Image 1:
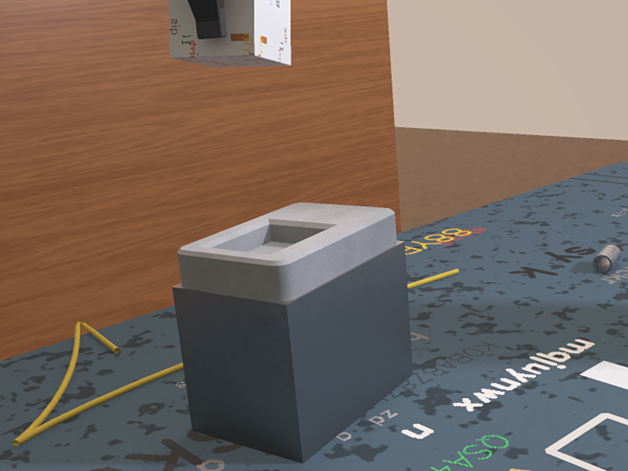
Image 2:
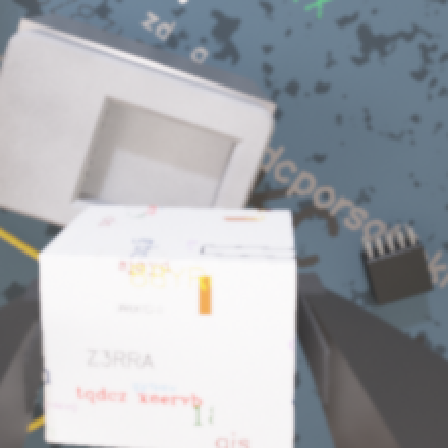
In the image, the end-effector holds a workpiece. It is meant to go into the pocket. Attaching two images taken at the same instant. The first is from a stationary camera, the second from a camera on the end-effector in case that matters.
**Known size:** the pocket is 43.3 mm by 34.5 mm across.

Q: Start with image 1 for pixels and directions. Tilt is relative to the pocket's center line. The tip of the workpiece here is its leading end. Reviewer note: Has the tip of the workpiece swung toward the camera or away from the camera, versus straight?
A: The tip has swung 8° toward the camera.
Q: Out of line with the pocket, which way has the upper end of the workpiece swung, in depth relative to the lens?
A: Away from the lens
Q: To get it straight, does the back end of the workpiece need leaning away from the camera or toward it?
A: Toward the camera
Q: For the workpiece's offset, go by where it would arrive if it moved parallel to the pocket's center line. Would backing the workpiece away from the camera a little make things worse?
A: No
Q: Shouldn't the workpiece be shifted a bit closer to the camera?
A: No
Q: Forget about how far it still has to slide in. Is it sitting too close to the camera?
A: Yes
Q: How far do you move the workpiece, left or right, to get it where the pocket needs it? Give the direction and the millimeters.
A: 7.0 mm right
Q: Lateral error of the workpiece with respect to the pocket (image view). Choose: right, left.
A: Left
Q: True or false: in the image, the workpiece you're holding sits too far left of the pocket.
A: True
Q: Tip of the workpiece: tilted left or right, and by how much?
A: Left by 6°
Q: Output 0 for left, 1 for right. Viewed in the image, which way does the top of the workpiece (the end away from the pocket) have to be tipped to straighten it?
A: 0
